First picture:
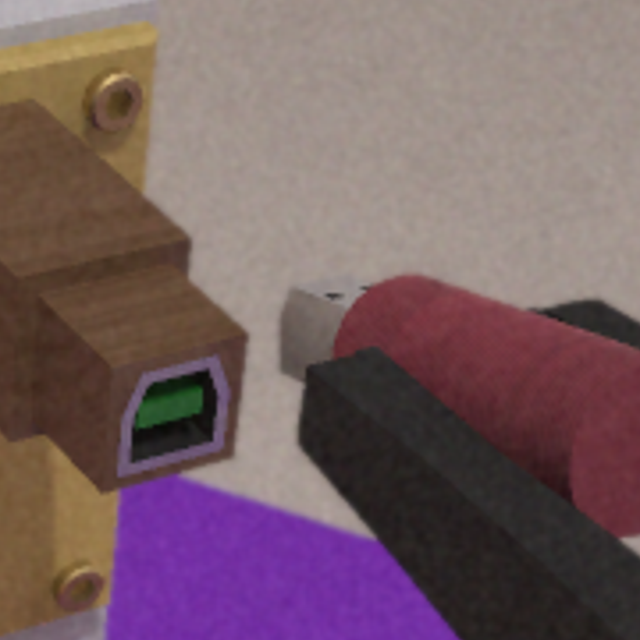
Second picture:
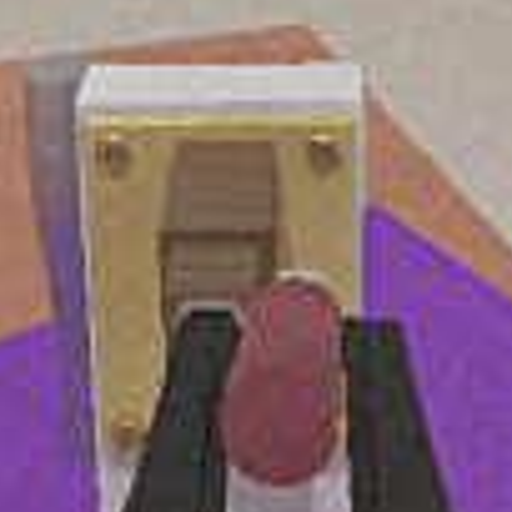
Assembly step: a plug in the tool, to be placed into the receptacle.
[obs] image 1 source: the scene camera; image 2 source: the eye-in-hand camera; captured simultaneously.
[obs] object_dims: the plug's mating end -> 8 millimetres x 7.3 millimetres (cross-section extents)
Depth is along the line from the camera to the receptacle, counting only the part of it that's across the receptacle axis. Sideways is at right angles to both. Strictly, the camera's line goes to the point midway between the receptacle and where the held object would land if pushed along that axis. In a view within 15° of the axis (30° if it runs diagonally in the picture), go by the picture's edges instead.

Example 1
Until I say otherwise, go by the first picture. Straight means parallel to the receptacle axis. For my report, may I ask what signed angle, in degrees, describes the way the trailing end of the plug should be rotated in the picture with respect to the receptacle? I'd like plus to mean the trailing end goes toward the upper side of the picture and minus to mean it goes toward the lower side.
-10°
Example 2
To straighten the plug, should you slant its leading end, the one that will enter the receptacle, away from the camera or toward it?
toward
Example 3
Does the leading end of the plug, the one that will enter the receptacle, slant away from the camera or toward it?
away
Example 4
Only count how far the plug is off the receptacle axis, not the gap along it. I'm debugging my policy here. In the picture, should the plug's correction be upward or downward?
Downward
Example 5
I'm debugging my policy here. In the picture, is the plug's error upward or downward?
Upward
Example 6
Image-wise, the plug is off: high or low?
High
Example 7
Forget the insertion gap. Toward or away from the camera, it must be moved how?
Toward the camera
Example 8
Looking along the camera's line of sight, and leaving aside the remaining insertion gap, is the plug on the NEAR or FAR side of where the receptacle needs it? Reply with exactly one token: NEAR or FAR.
FAR
